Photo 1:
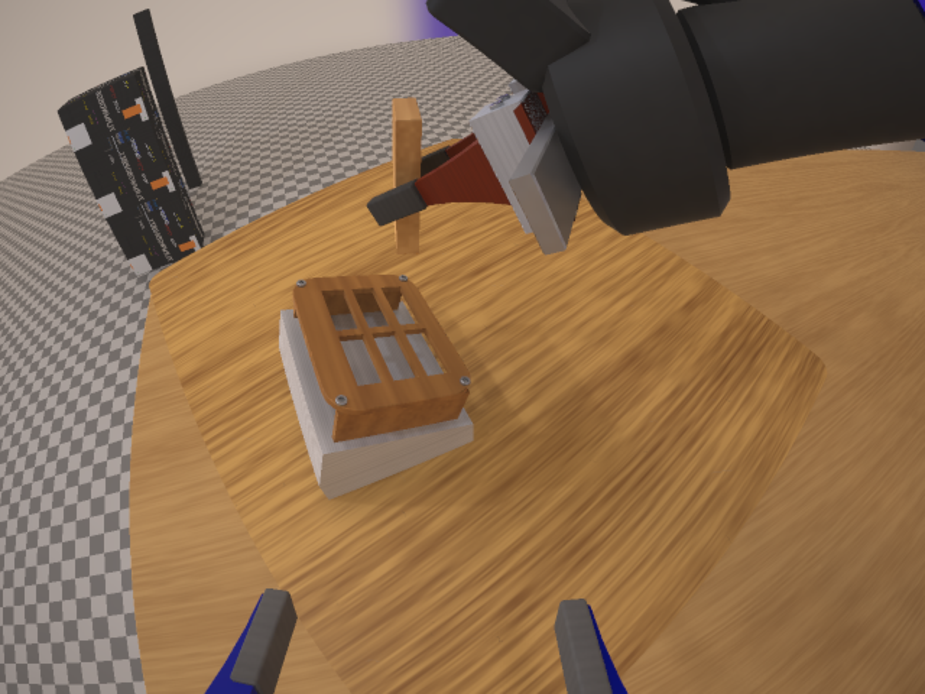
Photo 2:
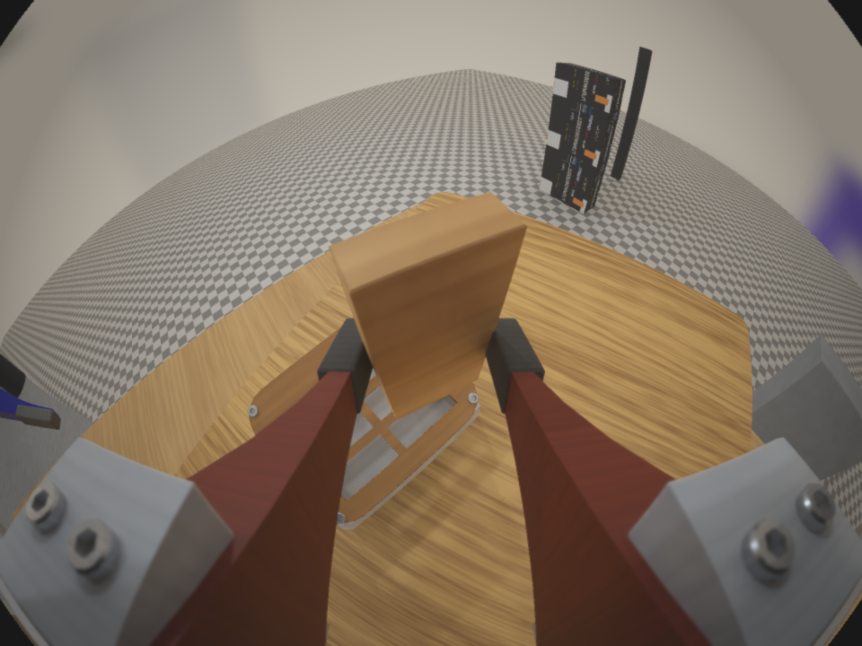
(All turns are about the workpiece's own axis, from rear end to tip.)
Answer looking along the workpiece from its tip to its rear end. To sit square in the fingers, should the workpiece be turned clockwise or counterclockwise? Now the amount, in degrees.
28° counterclockwise

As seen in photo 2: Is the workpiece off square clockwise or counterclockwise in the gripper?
counterclockwise

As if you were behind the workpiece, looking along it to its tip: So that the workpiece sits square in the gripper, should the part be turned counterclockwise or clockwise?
clockwise

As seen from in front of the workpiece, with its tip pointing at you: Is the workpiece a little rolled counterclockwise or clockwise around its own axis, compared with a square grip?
clockwise
